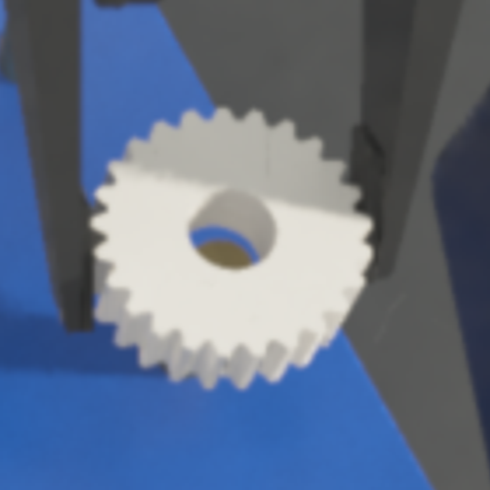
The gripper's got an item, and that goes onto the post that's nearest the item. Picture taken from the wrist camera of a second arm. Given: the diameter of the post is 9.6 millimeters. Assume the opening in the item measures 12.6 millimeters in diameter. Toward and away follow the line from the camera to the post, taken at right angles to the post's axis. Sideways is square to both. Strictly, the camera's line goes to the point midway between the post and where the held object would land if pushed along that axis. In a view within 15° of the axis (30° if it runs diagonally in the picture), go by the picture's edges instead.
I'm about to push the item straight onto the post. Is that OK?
Yes. It's lined up and straight, so guide it straight on.
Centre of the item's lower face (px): [216, 265]
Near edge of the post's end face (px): [209, 295]
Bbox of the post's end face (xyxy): [188, 238, 254, 298]
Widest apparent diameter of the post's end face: 67 px
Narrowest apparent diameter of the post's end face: 59 px
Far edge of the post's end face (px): [233, 241]
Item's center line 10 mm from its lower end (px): [231, 231]
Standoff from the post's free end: 1.3 mm
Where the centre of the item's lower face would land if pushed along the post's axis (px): [214, 269]
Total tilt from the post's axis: 0 deg
